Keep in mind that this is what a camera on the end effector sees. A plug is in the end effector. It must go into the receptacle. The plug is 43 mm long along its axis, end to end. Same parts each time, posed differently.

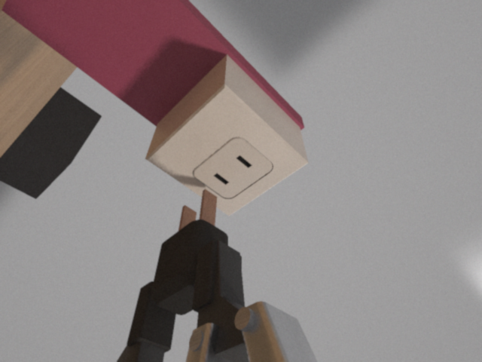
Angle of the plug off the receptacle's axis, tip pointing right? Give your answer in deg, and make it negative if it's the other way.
0
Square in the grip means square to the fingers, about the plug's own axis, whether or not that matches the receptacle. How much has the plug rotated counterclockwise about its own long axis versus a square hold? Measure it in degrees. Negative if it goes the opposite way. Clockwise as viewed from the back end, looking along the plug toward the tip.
0
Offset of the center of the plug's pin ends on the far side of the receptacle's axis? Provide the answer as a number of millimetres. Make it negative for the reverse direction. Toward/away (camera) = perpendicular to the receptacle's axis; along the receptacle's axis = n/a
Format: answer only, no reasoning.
13.4
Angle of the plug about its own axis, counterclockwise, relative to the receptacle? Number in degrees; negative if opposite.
1
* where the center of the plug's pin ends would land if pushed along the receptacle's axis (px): (200, 192)
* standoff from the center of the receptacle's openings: 5.0 mm

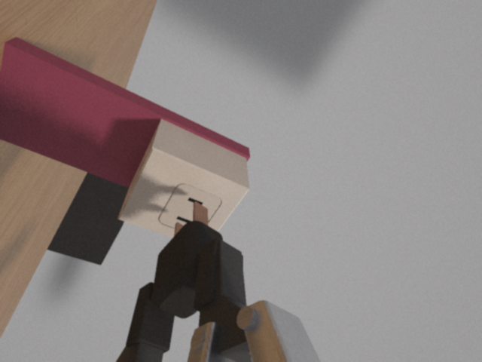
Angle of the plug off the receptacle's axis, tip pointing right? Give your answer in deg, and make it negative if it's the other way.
-3
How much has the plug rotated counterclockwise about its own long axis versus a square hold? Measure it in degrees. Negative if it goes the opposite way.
4
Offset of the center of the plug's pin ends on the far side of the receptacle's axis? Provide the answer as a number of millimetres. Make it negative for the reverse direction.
-7.4
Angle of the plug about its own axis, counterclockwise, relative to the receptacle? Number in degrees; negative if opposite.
-11
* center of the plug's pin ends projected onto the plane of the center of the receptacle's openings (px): (193, 198)
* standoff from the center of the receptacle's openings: 11.2 mm

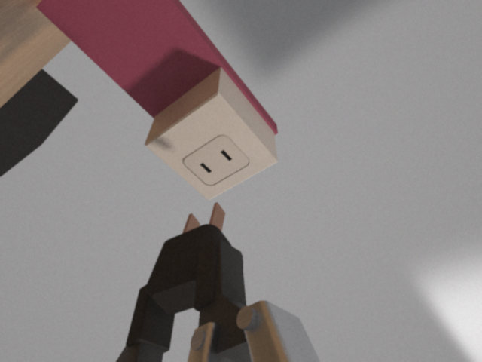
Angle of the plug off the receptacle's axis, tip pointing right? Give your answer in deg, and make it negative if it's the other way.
6
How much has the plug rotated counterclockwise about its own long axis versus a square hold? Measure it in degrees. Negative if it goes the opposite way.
-14
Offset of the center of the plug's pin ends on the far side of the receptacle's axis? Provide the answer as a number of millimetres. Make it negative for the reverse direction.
3.7
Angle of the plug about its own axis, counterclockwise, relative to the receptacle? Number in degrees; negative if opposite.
-6
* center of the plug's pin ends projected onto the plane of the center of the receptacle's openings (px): (212, 167)
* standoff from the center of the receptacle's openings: 30.1 mm

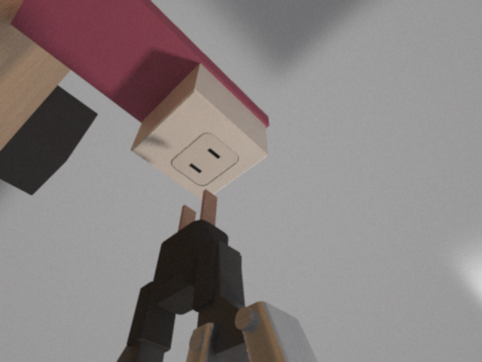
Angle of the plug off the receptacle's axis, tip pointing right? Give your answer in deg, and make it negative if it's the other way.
0
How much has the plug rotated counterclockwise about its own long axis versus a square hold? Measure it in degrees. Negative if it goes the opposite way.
-2
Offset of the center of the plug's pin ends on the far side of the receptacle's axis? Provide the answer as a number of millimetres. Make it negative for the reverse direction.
0.1
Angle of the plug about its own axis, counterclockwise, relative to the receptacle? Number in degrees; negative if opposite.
0
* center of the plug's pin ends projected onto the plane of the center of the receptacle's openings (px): (204, 161)
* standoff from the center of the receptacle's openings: 26.1 mm
